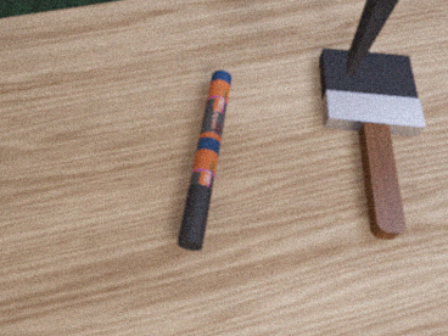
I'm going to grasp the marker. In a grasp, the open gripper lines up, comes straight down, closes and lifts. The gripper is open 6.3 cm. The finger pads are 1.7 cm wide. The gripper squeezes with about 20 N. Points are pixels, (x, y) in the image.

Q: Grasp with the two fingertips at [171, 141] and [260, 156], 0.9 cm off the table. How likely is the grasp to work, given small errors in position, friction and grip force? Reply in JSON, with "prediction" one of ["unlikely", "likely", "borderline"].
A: {"prediction": "borderline"}
